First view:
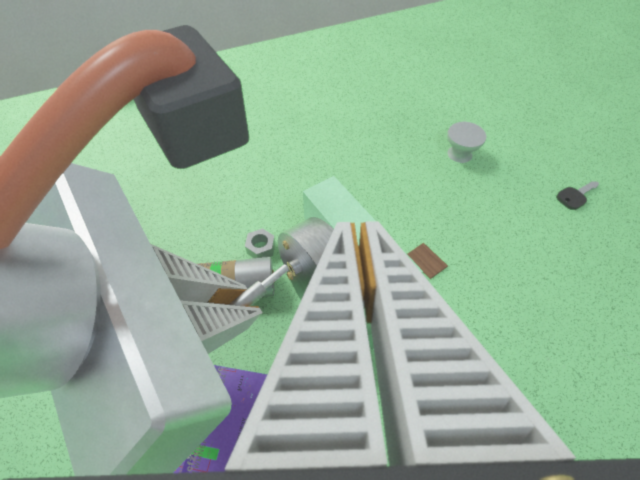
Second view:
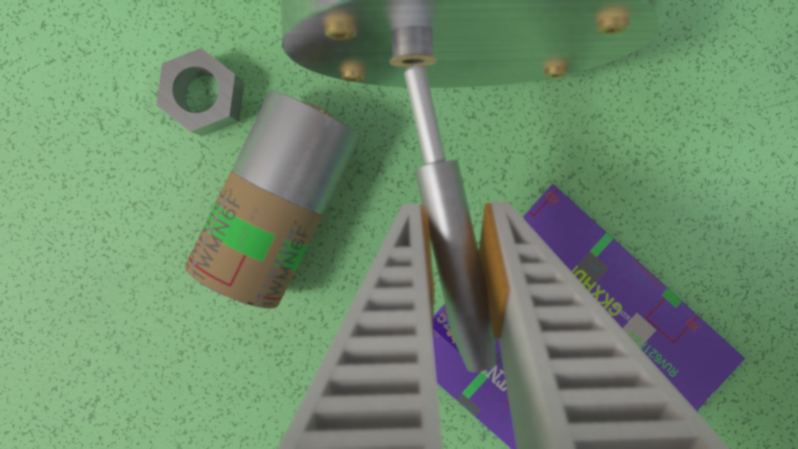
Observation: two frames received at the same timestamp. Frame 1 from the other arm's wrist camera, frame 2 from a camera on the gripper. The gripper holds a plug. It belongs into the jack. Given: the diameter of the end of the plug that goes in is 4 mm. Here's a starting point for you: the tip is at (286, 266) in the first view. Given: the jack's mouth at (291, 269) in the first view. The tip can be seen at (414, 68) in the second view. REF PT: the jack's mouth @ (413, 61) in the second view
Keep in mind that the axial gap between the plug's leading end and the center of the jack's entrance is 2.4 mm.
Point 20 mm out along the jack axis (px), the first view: (259, 286)
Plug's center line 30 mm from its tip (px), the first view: (244, 301)
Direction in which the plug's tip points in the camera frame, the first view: [0.71, -0.58, 0.40]
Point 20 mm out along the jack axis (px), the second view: (415, 167)
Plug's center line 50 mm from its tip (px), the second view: (474, 334)
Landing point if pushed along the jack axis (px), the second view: (413, 55)
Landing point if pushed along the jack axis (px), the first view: (290, 264)
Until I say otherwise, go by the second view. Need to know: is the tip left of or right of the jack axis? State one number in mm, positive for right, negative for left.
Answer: +0.2
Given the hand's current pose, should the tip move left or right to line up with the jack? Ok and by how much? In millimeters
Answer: Left, 0.2 mm
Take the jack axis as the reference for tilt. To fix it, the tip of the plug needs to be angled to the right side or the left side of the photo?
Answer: It needs to be angled to the right side.
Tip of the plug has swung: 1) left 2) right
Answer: 1
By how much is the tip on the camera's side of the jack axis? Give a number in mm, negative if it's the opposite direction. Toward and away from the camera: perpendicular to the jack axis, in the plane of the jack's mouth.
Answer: +4.5
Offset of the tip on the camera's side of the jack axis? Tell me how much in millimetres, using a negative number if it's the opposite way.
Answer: +4.5
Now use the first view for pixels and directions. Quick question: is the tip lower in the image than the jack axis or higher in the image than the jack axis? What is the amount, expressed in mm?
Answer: Higher, 2.2 mm
